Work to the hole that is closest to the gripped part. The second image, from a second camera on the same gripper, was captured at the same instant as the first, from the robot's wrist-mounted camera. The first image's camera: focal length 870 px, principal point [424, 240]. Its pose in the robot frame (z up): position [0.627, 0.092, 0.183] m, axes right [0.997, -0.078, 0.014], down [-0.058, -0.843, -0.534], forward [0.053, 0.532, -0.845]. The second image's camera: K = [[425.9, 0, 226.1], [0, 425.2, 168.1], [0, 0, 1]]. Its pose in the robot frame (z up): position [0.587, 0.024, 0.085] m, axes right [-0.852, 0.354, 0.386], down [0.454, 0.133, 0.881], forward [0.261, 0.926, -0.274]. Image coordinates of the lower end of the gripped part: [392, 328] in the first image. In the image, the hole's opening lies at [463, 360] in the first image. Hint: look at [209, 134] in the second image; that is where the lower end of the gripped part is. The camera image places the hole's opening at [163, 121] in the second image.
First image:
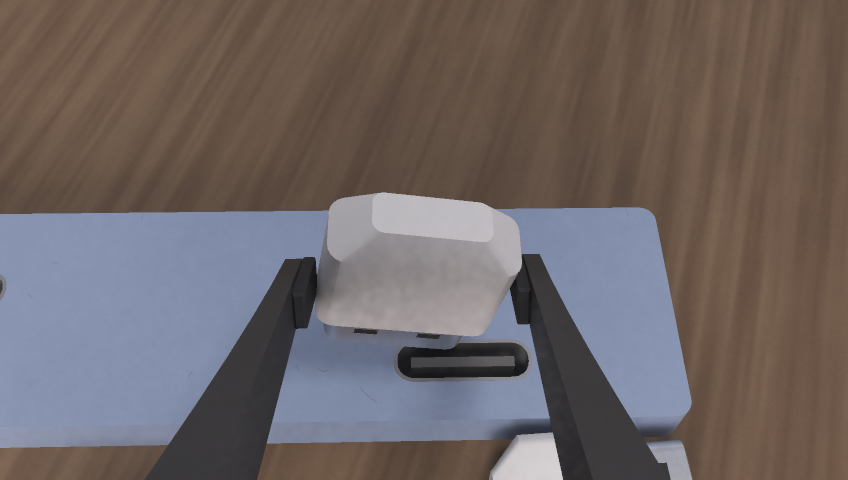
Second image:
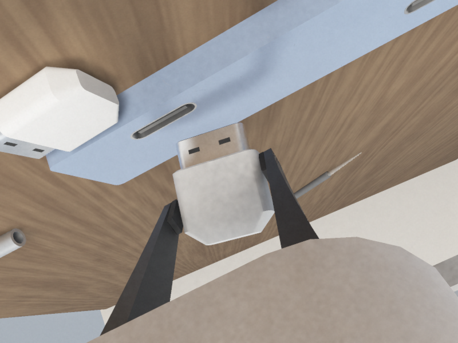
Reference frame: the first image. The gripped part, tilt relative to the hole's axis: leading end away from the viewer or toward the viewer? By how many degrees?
1° toward
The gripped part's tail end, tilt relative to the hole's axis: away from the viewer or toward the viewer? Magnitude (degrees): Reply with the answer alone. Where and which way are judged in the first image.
1° away
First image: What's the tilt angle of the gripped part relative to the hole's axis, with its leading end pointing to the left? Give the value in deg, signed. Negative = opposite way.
10
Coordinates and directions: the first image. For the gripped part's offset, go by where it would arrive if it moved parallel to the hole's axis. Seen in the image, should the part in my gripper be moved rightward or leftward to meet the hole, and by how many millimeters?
Rightward, 14.8 mm
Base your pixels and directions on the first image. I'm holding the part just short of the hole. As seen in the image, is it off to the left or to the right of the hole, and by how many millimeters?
To the left, 14.8 mm
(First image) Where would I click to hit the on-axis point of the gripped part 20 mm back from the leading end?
[410, 279]
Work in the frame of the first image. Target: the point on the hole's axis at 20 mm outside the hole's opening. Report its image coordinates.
[468, 317]
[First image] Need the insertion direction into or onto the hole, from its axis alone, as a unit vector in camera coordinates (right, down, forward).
[-0.01, 0.53, 0.85]
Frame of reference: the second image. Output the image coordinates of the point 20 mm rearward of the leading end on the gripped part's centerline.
[221, 184]
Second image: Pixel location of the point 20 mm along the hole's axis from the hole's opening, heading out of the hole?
[181, 166]
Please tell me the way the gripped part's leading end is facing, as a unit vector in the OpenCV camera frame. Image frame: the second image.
[-0.23, -0.95, 0.22]
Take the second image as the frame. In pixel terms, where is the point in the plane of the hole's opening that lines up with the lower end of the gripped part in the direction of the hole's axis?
[196, 104]
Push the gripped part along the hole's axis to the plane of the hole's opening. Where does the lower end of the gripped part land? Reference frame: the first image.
[393, 357]
